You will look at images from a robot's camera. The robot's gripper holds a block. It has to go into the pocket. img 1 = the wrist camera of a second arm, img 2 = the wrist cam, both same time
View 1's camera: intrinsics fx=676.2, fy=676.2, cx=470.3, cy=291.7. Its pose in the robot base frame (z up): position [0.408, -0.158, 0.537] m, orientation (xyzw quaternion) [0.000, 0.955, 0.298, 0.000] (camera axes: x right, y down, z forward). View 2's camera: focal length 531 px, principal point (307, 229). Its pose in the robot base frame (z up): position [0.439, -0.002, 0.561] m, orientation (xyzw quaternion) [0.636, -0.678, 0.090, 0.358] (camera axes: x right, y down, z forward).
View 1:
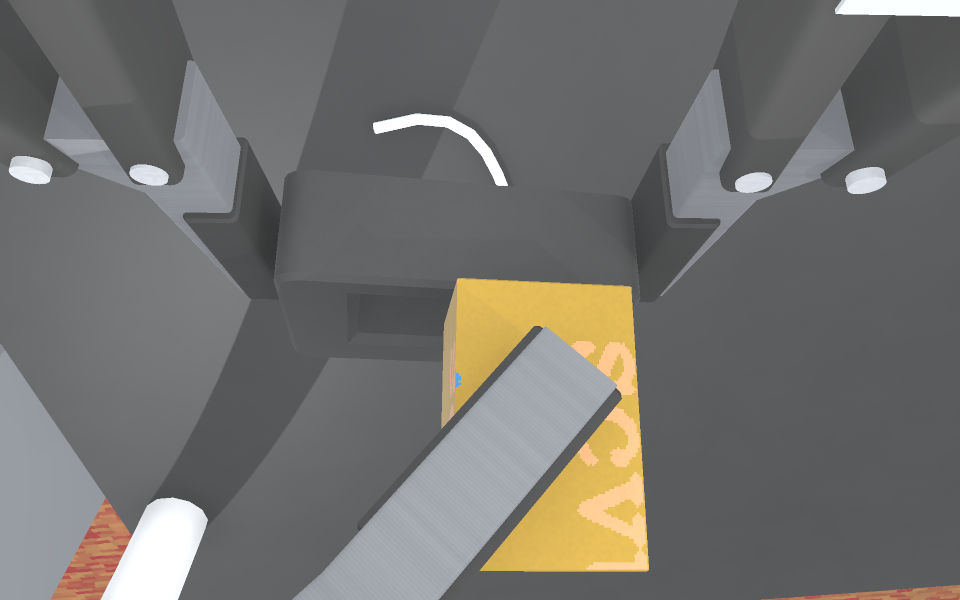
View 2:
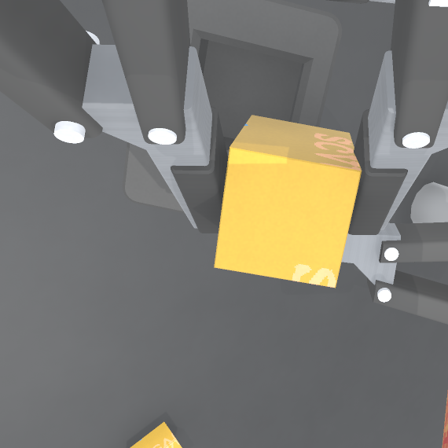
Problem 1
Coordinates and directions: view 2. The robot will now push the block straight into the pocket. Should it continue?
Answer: Not yet. Tilt the block's rear end 2 degrees right, pivoting on its tip. Roll it 3 degrees clockwise, as seen from its rear end. Shift the block 13.5 mm left and 18.7 mm toward the top of the picture. Then push it straight in.

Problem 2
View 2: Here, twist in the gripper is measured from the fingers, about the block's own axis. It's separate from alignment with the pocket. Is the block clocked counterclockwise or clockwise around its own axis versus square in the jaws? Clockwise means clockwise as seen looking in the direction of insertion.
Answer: clockwise
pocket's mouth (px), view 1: (431, 325)
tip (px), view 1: (528, 306)
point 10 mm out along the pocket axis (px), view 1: (429, 375)
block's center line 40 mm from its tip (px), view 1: (531, 552)
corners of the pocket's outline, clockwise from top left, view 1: (358, 297), (518, 306), (488, 347), (357, 341)
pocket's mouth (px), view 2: (242, 104)
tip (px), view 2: (292, 171)
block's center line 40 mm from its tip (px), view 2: (285, 218)
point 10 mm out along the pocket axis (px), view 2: (239, 110)
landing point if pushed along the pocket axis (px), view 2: (292, 170)
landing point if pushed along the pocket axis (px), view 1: (528, 300)

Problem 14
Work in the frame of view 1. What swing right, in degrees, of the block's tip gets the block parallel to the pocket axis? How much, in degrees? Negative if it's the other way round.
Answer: -1

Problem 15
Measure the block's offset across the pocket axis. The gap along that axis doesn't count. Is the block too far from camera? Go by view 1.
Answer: No

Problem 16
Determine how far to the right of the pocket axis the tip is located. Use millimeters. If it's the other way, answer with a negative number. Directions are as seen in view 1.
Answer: 17.9

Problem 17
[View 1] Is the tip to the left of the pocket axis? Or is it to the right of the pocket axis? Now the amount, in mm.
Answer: right, 17.9 mm
